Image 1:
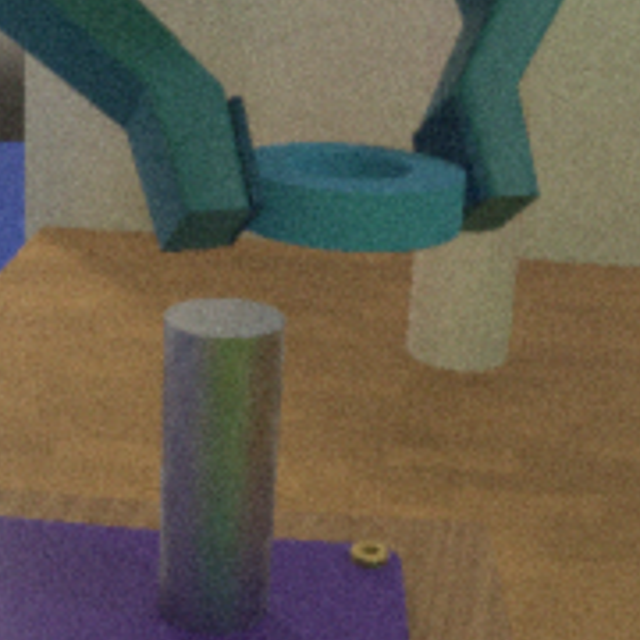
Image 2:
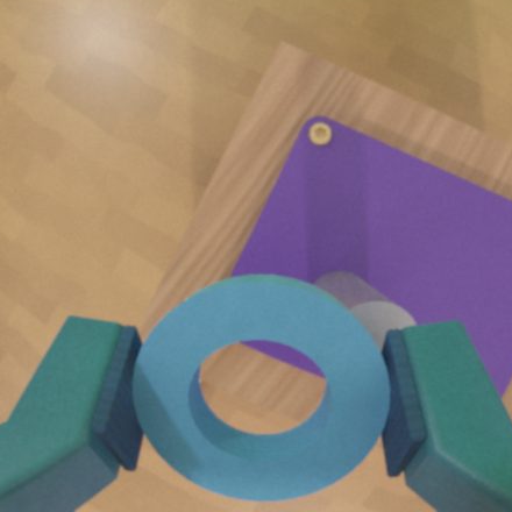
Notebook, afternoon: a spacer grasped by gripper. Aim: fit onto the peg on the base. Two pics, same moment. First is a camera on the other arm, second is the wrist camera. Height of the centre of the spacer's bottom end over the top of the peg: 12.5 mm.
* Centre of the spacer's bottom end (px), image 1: [346, 221]
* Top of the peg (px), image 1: [225, 317]
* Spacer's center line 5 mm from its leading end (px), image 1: [348, 186]
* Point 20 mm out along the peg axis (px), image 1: [231, 175]
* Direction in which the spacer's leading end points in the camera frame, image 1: [-0.04, 0.95, 0.32]
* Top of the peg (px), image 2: [373, 347]
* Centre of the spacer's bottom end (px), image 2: [262, 382]
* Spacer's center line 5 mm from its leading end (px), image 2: [260, 395]
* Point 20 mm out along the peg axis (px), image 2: [403, 388]
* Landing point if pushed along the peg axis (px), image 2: [265, 356]
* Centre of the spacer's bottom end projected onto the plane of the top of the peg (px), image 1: [340, 304]
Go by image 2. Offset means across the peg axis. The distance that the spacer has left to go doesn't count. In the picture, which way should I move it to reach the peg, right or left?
right
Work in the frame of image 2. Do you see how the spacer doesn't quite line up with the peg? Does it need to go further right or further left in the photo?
It needs to go further right.
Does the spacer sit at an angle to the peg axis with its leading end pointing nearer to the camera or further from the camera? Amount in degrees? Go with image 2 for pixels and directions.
0°
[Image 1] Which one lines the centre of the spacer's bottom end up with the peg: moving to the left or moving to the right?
Left
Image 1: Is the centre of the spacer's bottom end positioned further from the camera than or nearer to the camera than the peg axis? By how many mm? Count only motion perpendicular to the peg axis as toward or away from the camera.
Further, 8.4 mm
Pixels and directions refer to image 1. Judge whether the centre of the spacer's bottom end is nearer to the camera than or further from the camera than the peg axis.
Further
